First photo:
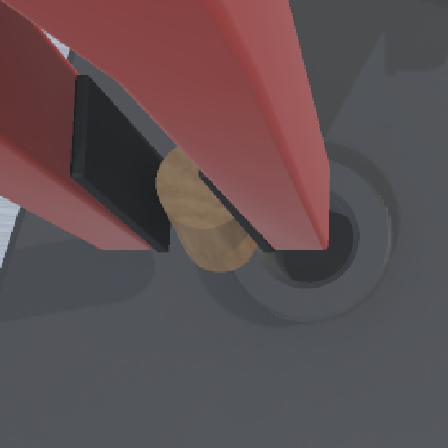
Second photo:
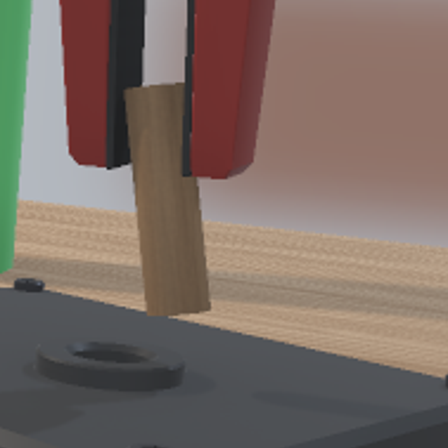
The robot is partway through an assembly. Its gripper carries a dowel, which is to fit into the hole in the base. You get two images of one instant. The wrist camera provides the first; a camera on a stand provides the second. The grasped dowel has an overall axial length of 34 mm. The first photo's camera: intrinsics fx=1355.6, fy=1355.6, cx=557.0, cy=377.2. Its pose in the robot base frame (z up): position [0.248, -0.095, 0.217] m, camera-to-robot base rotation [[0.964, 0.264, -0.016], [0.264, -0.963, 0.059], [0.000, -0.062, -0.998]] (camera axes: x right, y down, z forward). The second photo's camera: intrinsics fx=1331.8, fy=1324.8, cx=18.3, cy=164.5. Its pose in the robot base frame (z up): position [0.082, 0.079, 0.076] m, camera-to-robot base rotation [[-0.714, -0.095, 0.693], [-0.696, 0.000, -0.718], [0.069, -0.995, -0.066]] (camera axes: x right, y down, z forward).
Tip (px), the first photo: [220, 236]
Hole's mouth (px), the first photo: [307, 236]
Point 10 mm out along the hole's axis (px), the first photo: [292, 223]
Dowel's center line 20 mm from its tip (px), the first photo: [210, 207]
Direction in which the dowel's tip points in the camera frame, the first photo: [-0.19, 0.06, 0.98]
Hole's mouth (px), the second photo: [111, 352]
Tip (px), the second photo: [178, 312]
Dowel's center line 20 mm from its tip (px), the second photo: [165, 177]
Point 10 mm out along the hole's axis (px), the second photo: [115, 286]
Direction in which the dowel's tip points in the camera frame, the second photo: [0.10, 0.99, -0.03]
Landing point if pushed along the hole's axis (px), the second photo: [174, 361]
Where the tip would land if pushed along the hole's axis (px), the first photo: [233, 245]
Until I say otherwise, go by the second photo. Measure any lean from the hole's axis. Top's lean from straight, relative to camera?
4.3° away from the camera.
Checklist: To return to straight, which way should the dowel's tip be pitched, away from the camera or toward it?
The tip should be pitched 4.3° away from the camera.
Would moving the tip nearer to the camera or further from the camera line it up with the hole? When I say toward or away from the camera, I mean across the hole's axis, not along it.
Further
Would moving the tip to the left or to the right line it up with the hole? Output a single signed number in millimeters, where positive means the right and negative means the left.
-9.6
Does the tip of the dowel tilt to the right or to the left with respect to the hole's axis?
Right
